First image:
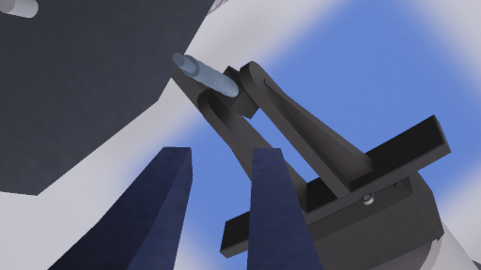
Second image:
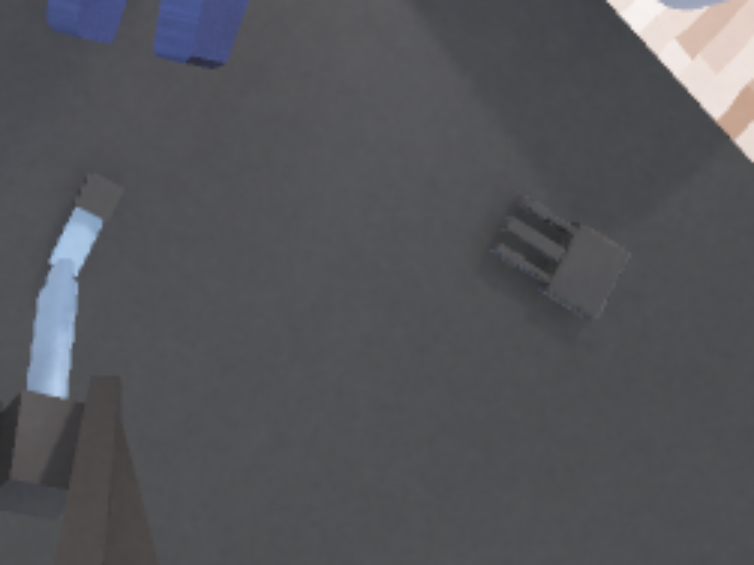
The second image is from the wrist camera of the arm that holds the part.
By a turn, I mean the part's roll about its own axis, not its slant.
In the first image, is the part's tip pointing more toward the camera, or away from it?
Toward
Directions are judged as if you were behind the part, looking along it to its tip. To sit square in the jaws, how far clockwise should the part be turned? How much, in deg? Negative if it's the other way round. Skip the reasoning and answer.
-27
